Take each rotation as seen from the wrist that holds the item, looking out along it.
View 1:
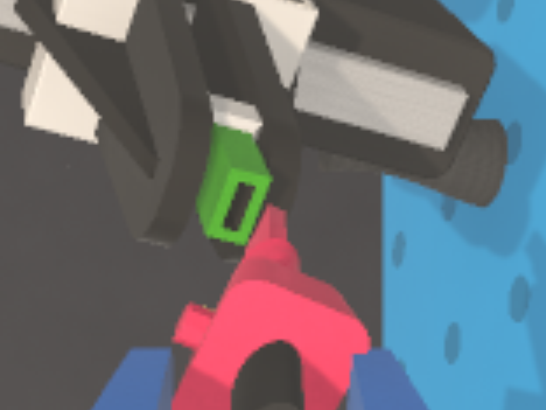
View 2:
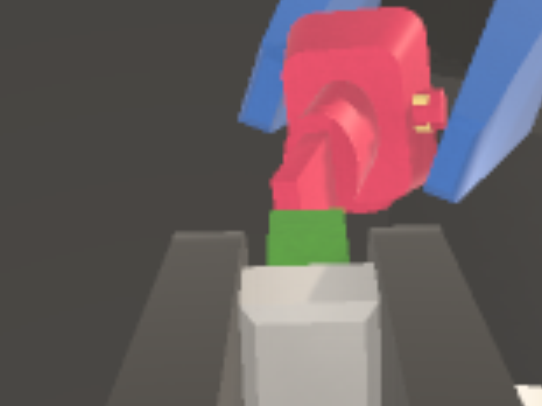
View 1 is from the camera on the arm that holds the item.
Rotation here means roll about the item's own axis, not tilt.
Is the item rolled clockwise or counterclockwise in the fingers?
clockwise
